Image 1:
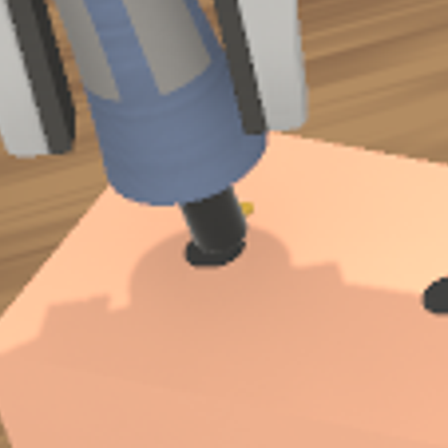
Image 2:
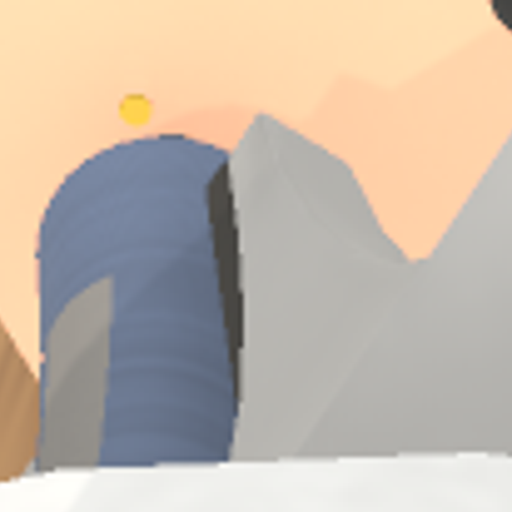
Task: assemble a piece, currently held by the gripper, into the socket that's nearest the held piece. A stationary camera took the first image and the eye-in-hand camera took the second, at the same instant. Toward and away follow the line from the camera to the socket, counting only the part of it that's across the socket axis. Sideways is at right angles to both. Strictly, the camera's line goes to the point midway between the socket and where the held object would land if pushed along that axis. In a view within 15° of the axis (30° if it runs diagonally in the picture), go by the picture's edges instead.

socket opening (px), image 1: [214, 248]
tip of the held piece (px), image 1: [222, 237]
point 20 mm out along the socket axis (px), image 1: [165, 88]
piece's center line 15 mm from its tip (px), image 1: [174, 120]
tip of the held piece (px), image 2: [173, 166]
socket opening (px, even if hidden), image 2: [181, 184]
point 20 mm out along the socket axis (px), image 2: [185, 345]
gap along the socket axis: 0.3 mm
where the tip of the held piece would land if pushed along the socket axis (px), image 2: [173, 164]
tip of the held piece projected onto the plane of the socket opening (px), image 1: [223, 240]
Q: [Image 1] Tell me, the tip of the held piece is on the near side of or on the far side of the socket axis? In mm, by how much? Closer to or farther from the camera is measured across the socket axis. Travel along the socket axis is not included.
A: 0.9 mm to the far side
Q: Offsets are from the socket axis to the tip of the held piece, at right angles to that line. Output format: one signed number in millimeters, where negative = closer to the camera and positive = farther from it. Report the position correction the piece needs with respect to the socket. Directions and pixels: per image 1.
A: -0.9
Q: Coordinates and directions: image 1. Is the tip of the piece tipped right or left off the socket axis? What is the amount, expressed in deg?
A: 4 deg right
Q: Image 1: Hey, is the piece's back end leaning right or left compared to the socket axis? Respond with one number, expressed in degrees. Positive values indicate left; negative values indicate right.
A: 4
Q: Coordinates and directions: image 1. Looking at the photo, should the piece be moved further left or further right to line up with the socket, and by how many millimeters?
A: Further left, 1.0 mm
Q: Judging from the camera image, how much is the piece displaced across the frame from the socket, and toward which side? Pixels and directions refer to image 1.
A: 1.0 mm toward the right
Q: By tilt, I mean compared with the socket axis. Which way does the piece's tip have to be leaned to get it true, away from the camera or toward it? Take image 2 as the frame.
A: Away
